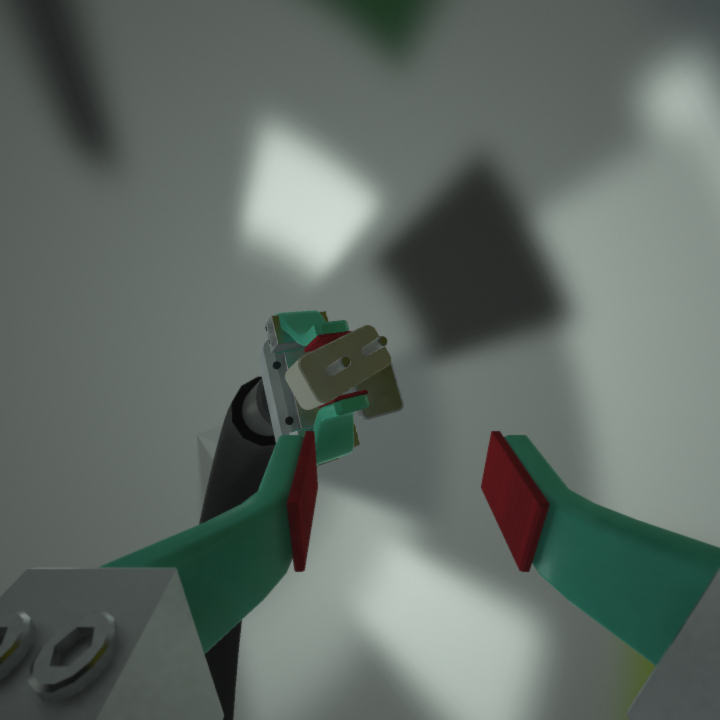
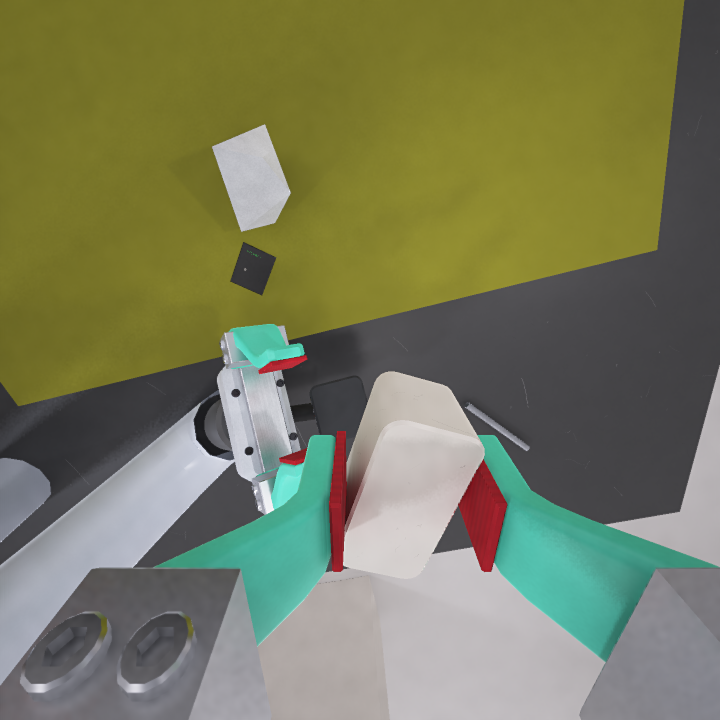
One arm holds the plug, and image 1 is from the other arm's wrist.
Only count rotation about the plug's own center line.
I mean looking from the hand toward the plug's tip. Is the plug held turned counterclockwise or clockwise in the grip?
Clockwise

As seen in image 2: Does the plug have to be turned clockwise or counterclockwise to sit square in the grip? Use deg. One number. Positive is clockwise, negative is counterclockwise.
-16.6

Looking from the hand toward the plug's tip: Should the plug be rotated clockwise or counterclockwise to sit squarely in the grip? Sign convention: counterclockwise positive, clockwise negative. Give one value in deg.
16.6

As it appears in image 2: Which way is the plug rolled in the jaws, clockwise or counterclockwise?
Clockwise
